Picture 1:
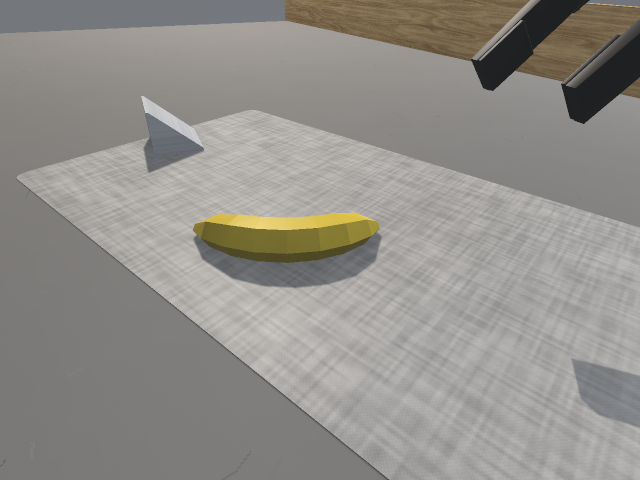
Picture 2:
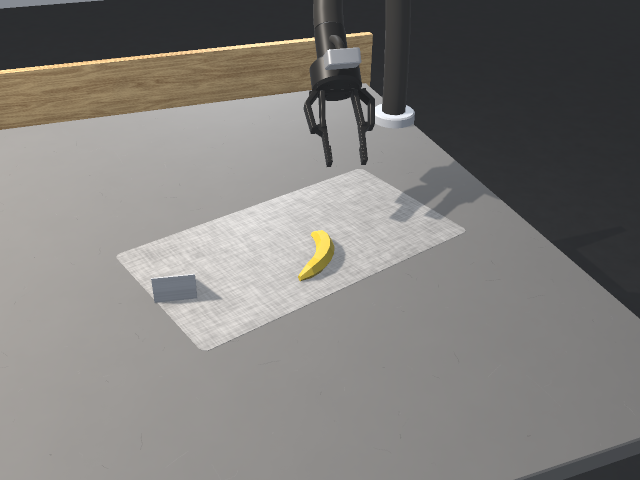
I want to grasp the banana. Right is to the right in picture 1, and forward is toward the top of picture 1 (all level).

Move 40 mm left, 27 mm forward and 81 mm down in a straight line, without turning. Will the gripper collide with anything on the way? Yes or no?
No
